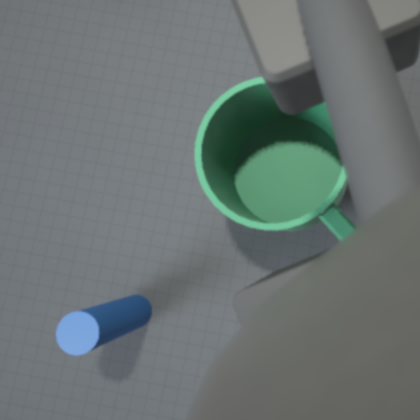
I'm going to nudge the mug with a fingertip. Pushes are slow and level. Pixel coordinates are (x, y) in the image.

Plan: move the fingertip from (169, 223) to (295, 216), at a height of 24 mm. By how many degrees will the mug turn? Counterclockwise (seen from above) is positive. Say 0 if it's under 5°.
27
